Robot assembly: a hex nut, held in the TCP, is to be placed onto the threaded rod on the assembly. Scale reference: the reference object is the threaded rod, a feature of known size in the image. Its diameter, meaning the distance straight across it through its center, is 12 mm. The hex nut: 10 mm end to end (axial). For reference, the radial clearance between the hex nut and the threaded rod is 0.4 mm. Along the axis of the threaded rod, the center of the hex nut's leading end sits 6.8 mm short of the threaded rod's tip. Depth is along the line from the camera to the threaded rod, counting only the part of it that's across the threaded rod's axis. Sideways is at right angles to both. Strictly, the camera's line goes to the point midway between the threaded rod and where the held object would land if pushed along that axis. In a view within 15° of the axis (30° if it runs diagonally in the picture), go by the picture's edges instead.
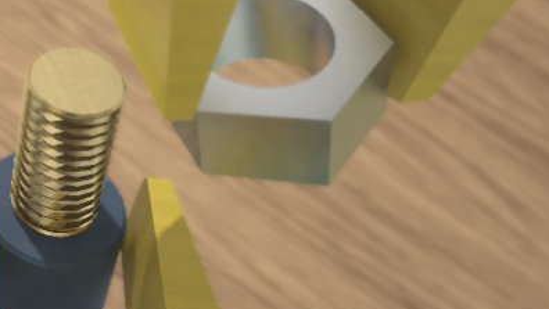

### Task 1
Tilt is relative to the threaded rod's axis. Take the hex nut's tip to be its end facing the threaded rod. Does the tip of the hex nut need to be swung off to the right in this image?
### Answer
No.
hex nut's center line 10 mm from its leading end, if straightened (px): (290, 34)
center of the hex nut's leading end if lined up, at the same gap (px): (84, 37)
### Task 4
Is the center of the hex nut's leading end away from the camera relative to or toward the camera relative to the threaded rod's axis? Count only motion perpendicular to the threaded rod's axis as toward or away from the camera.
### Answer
toward
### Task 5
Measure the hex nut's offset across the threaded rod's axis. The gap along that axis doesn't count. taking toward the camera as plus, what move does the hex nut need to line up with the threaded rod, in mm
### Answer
-2.0 mm
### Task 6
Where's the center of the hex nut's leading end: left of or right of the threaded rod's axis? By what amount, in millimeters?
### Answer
right, 19.4 mm
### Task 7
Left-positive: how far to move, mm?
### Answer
19.4 mm
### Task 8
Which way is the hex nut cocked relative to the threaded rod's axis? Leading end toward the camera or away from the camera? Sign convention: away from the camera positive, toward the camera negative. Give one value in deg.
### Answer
8
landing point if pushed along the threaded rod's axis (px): (247, 146)
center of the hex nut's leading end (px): (263, 104)
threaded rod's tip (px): (76, 79)
